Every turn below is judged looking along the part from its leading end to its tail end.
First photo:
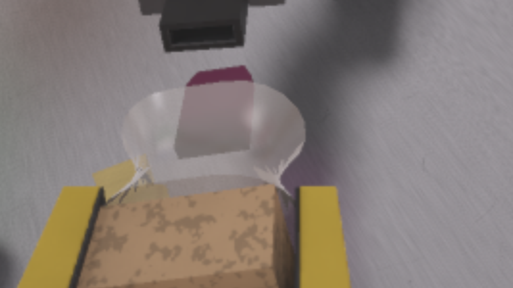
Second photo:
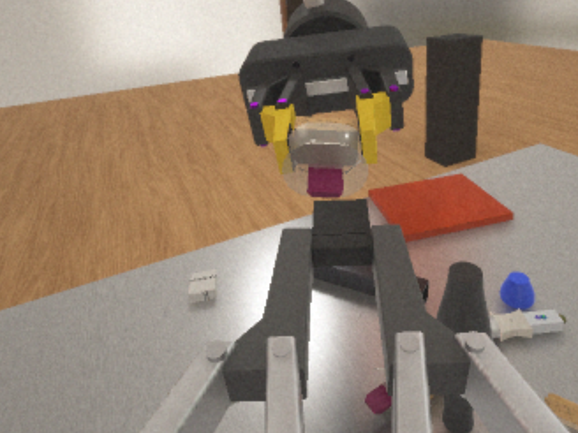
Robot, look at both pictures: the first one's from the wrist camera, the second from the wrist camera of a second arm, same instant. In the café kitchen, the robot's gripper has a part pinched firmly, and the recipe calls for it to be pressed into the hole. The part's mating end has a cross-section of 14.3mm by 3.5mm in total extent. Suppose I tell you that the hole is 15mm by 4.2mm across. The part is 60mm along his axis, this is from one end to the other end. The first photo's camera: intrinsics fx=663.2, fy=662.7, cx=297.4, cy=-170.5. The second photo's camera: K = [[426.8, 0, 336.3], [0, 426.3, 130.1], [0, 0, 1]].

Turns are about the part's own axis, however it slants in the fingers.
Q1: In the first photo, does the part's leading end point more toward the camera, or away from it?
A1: Away
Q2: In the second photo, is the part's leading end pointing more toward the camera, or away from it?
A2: Toward
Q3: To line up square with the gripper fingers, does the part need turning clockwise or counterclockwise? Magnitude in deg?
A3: Counterclockwise, 10°
